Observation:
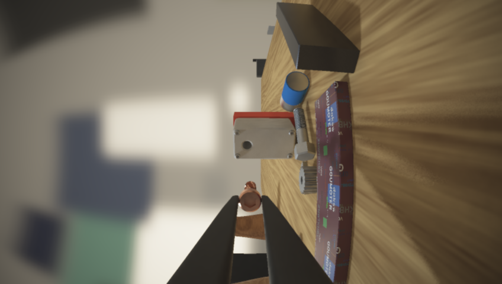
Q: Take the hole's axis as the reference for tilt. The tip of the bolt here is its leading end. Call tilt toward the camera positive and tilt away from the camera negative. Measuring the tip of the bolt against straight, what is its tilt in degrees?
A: -21.6°

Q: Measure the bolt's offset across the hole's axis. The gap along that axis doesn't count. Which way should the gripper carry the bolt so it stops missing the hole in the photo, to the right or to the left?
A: It should carry it to the left.

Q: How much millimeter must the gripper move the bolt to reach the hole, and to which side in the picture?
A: 4.1 mm to the left
